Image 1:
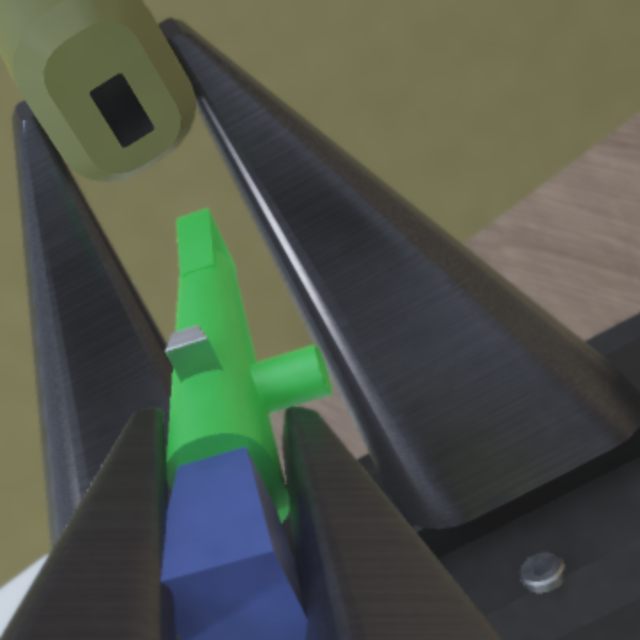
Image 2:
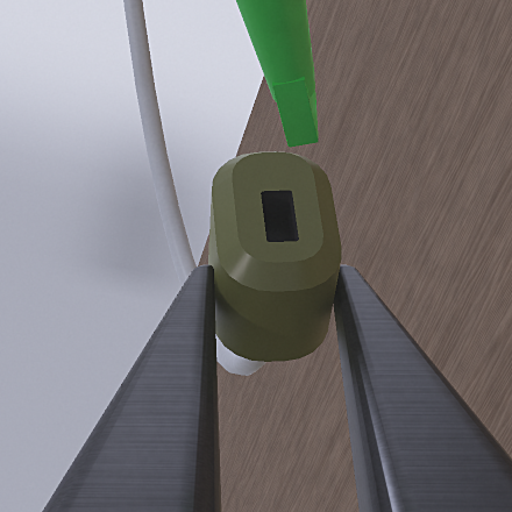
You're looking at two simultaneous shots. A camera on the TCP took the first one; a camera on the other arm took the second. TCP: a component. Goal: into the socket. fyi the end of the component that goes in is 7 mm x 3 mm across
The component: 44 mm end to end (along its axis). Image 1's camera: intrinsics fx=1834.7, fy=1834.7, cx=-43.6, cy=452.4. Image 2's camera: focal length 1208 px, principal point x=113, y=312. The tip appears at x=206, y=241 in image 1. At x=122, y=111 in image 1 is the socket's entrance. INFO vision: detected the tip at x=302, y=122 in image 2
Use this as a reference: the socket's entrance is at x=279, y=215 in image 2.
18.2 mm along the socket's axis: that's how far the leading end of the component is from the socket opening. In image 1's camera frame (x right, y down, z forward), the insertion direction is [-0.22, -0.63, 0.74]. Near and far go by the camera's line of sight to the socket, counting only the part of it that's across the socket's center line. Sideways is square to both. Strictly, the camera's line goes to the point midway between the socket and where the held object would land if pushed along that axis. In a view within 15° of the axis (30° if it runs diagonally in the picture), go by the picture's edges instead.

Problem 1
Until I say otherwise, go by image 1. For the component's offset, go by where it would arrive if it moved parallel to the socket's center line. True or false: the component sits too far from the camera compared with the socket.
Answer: True
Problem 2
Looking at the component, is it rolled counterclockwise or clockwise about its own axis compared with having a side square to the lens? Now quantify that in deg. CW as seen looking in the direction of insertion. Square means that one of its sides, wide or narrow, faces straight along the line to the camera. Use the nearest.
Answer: Counterclockwise, 15.7 degrees
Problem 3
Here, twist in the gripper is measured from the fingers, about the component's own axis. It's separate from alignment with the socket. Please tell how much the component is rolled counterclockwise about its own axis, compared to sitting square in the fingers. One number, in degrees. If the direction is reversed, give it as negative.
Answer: 22.2
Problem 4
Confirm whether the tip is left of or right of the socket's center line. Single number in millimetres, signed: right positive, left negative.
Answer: 1
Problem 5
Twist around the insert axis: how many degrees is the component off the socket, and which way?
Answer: 4.7°, clockwise
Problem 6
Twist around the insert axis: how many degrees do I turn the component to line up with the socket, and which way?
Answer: 4.7°, counterclockwise
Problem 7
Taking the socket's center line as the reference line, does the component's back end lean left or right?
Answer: Left
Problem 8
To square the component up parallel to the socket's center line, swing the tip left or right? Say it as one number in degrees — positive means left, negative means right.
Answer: 15.0
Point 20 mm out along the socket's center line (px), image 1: x=190, y=227
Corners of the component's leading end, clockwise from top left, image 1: x=176, y=217, x=208, y=206, x=235, y=265, x=203, y=275
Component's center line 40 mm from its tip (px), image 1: x=236, y=582
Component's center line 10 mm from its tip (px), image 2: x=283, y=41
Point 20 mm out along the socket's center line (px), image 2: x=295, y=82
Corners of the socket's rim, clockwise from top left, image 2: x=260, y=191, x=291, y=190, x=299, y=241, x=266, y=242
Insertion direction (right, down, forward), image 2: [0.03, 0.59, 0.81]
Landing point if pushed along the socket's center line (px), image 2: x=287, y=240
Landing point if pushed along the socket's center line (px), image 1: x=143, y=135
